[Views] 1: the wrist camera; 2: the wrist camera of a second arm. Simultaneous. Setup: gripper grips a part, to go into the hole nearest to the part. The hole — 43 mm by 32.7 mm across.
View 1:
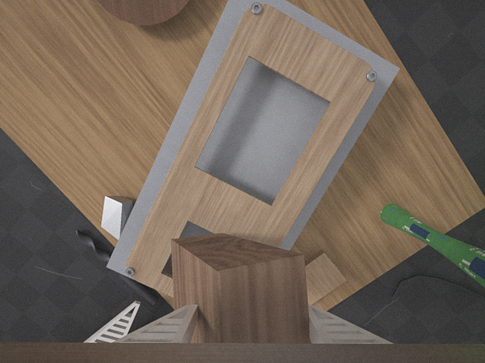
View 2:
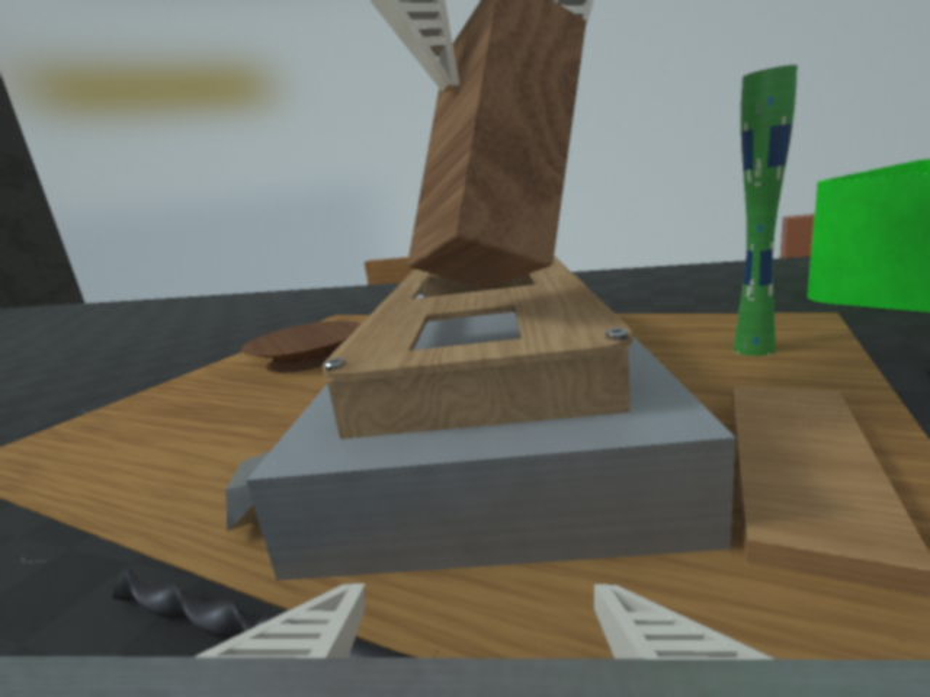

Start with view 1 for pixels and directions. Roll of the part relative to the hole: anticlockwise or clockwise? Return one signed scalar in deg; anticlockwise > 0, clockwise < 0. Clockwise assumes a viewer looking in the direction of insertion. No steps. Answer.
28
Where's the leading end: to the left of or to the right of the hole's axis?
right
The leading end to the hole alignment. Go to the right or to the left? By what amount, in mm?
4.6 mm left
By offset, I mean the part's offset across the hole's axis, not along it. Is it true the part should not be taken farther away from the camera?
No
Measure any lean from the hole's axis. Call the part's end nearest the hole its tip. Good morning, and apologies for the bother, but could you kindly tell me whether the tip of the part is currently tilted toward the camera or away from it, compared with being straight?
Away
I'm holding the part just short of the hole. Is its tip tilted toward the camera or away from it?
Away from the camera.
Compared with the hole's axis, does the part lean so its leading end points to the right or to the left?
left
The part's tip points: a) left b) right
a
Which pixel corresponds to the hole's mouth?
(196, 257)
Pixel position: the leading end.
(199, 270)
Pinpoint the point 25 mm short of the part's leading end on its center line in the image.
(212, 281)
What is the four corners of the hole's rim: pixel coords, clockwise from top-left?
(187, 220), (232, 242), (203, 293), (160, 273)
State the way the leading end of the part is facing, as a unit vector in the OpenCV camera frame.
[-0.42, 0.09, 0.90]
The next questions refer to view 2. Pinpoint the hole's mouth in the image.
(467, 325)
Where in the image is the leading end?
(473, 267)
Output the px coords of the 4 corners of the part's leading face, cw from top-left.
(408, 267), (457, 236), (549, 266), (485, 289)
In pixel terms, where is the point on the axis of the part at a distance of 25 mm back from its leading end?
(485, 194)
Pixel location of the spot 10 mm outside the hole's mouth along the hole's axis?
(463, 295)
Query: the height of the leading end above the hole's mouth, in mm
18.0
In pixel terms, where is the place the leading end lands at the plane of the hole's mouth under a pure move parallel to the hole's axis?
(480, 321)
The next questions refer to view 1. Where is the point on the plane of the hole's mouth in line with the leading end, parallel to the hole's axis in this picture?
(203, 256)
